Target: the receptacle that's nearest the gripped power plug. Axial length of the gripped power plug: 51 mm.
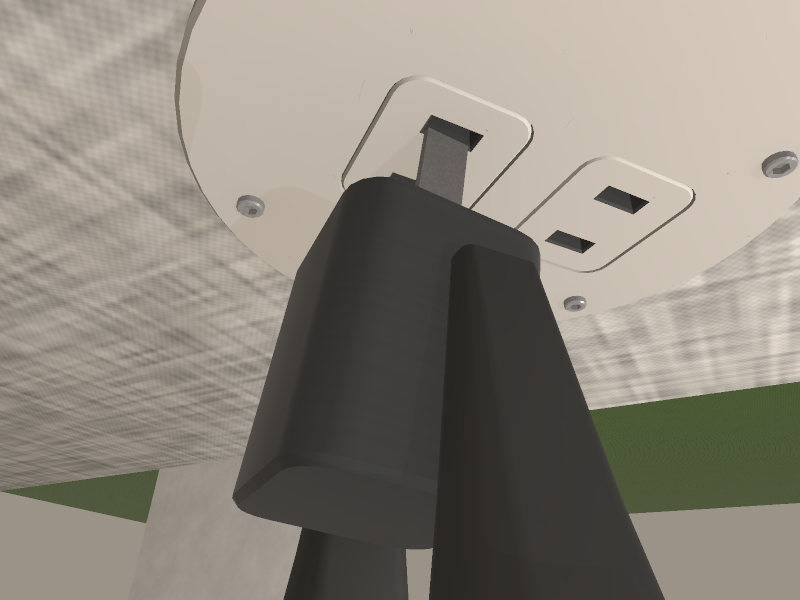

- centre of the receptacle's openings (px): (430, 162)
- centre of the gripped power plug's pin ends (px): (426, 166)
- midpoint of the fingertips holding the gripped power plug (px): (420, 325)
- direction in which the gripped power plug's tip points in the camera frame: [0.13, -0.84, 0.53]

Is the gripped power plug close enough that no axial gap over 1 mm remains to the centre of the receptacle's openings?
yes
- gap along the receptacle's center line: 0.6 mm
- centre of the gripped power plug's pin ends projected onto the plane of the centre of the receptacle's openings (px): (426, 163)
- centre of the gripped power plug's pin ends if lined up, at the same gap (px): (430, 165)
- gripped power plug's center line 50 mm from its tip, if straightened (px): (419, 518)

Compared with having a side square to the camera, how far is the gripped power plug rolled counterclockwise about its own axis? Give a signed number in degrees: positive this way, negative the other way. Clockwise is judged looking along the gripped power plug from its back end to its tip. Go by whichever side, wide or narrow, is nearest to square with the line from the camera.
-20

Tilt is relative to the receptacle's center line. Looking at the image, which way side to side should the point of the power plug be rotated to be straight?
Left

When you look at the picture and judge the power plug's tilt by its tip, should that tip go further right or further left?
The tip should go further left.

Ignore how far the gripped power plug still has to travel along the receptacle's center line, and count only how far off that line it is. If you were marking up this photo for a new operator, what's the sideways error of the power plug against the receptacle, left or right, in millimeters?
Left, 0.7 mm

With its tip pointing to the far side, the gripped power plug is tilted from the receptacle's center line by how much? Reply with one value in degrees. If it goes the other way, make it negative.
2

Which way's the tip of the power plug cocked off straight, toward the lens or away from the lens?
Away
